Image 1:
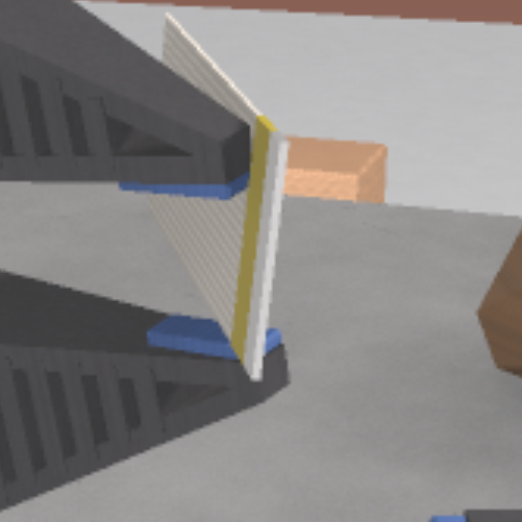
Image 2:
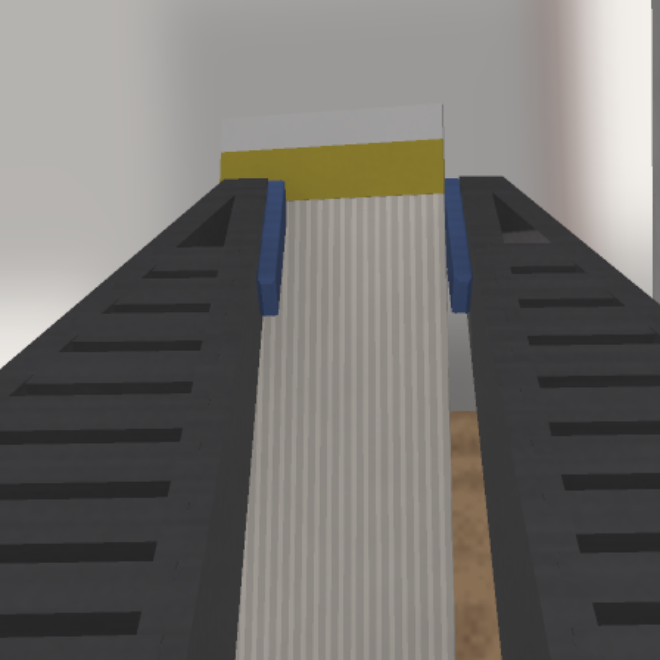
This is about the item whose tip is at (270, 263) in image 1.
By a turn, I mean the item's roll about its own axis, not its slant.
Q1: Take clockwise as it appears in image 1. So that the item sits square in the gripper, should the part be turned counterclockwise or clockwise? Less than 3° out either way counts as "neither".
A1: Counterclockwise
